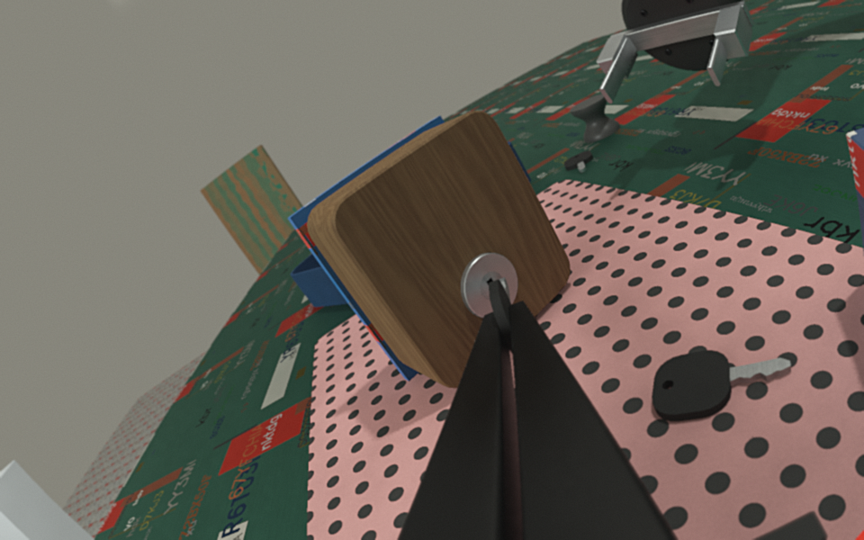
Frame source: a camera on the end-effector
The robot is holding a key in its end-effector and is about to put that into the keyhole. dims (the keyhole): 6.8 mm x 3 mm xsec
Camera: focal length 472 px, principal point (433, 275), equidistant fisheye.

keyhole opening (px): (492, 285)
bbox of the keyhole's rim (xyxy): [486, 277, 498, 294]
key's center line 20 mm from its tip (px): (505, 301)
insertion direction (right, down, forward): [-0.47, -0.07, 0.88]
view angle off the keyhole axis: 35 degrees
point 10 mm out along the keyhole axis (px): (506, 288)
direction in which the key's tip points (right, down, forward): [0.09, -0.41, 0.91]
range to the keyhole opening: 19.9 cm
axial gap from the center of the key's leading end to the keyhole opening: 3 mm
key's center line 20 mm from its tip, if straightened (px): (533, 284)

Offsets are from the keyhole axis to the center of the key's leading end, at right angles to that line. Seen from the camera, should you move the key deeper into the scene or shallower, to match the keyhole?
Shallower

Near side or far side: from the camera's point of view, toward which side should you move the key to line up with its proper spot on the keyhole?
Near side

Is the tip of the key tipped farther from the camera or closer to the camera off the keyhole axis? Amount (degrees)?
30 degrees farther

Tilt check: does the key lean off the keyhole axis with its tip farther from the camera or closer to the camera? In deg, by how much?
30 degrees farther

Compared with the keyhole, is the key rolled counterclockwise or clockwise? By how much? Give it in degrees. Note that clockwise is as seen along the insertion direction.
6 degrees clockwise

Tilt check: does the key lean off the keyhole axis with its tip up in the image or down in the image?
up

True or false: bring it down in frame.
True
